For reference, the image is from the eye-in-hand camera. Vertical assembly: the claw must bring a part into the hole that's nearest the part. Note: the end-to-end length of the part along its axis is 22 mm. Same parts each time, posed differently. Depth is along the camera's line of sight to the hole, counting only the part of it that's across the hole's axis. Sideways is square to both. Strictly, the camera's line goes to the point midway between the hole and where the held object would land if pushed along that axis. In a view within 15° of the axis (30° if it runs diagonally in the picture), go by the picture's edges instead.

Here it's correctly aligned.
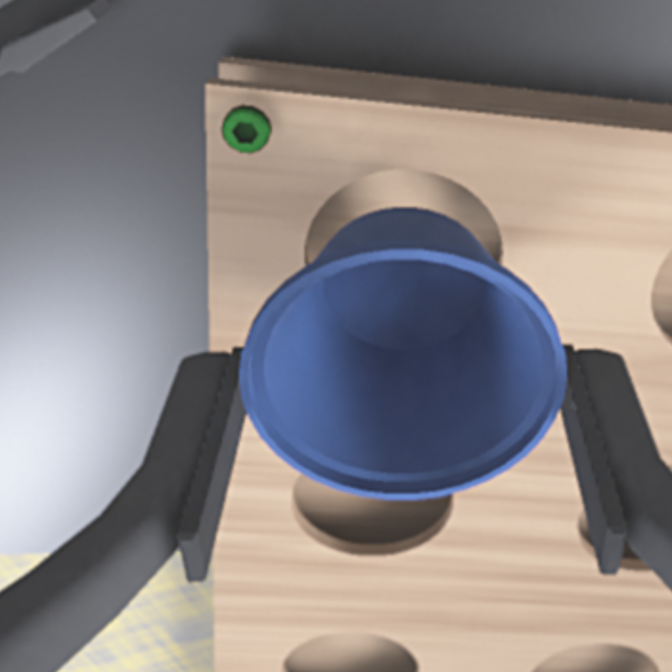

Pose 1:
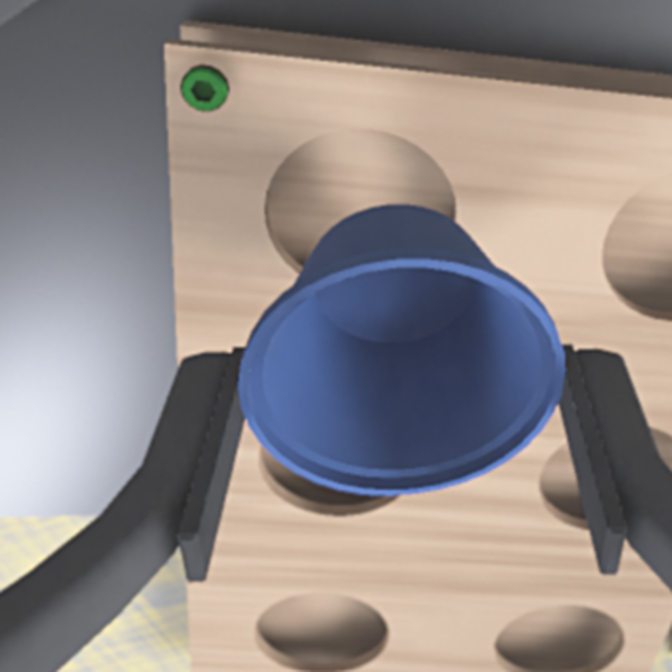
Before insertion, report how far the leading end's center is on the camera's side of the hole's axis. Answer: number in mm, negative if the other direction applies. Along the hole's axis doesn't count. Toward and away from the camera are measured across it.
-2.0

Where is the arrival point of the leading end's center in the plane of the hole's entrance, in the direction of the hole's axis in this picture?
[395, 230]

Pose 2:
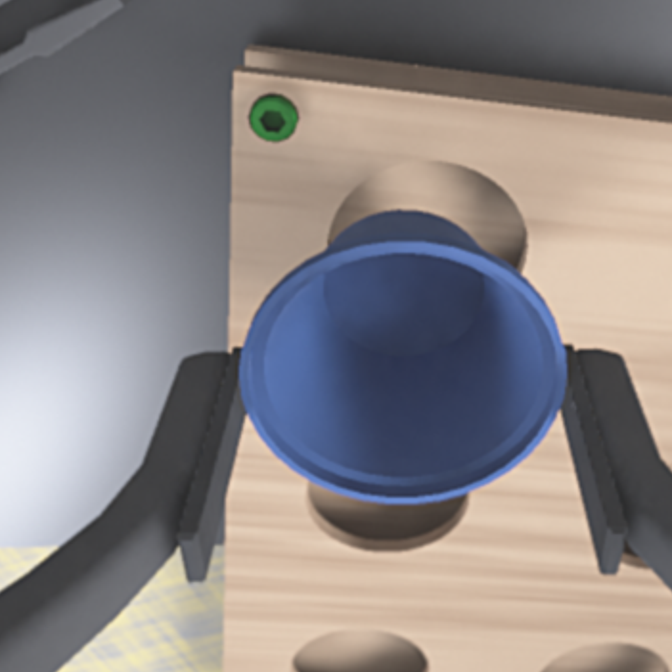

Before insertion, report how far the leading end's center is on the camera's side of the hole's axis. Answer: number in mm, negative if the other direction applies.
-2.3

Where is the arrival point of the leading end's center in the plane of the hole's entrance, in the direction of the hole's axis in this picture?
[404, 264]

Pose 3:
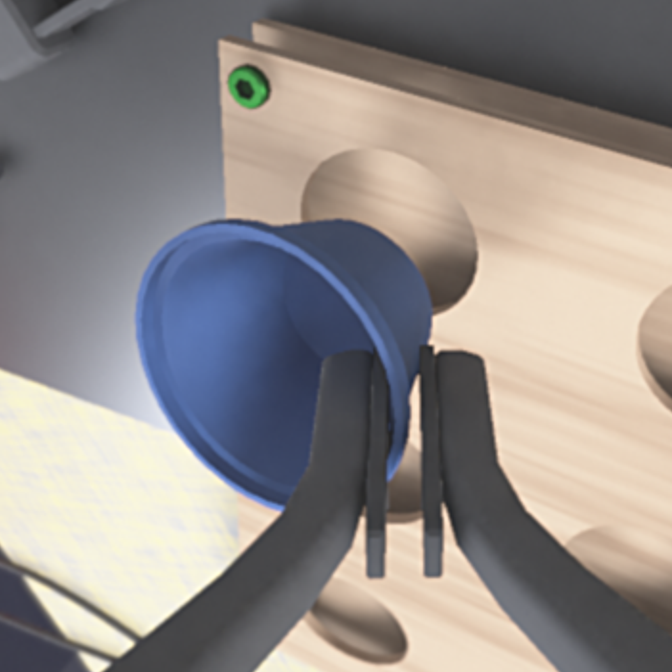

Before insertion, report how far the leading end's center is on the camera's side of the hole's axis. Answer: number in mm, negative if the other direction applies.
-2.7

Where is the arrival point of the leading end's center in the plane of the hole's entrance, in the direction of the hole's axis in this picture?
[389, 258]

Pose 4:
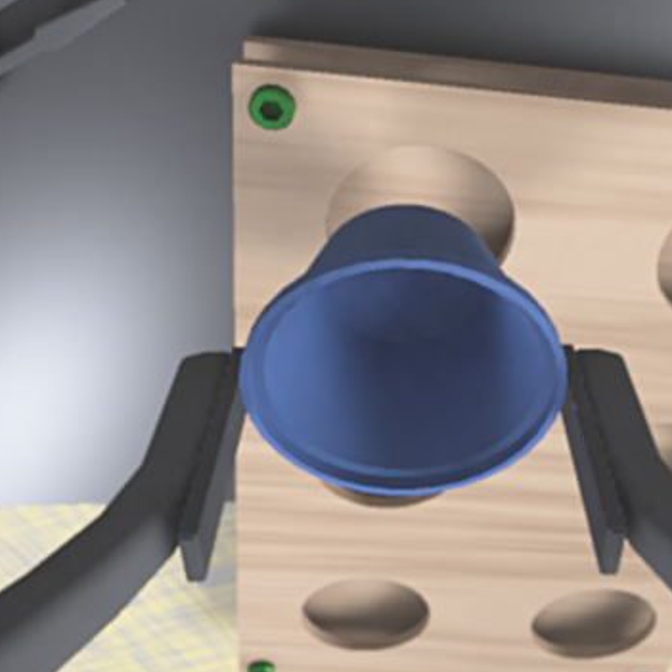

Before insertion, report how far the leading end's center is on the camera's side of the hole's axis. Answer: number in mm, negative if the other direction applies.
0.6

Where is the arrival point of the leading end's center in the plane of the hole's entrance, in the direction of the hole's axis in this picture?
[405, 226]

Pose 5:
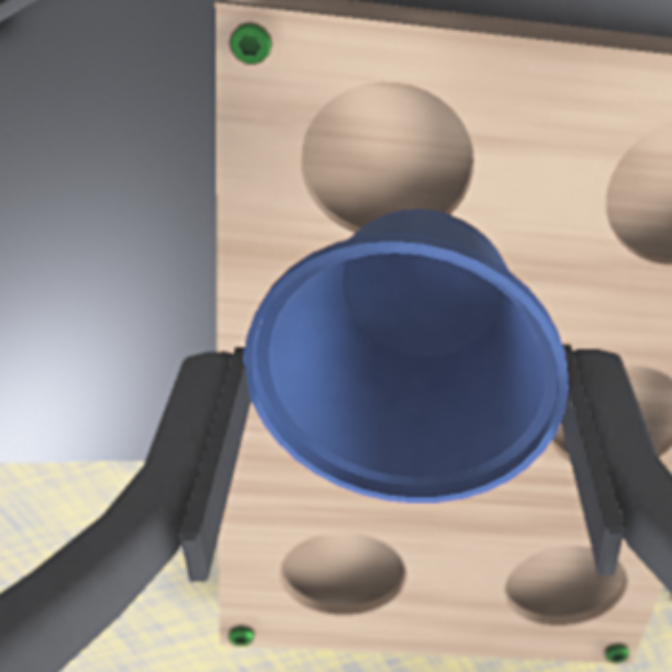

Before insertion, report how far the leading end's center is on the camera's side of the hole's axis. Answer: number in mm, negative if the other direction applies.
-6.0

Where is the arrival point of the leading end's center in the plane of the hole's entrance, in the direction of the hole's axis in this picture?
[419, 196]

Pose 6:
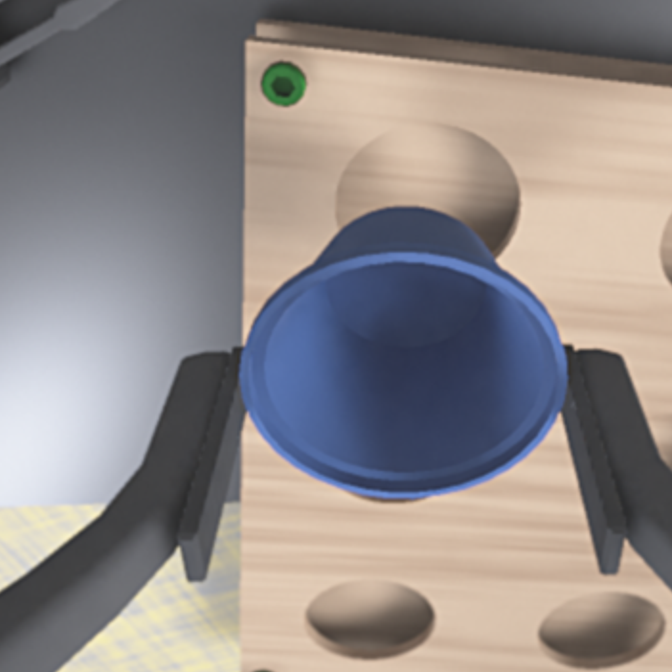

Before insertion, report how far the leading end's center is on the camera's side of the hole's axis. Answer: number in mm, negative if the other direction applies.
-2.4

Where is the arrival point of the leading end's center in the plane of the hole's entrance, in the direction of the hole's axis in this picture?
[406, 223]

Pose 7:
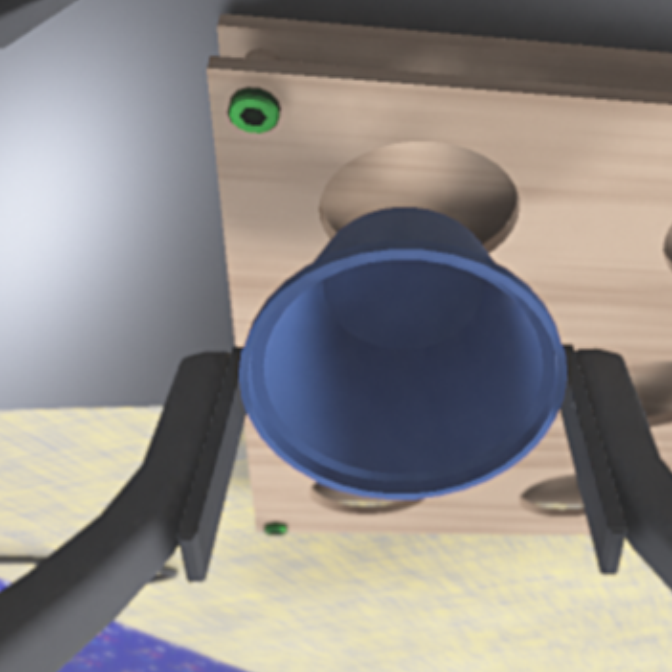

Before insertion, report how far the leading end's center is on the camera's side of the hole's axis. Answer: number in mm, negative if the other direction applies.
-3.1

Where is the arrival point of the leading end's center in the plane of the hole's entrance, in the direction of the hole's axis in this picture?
[403, 227]
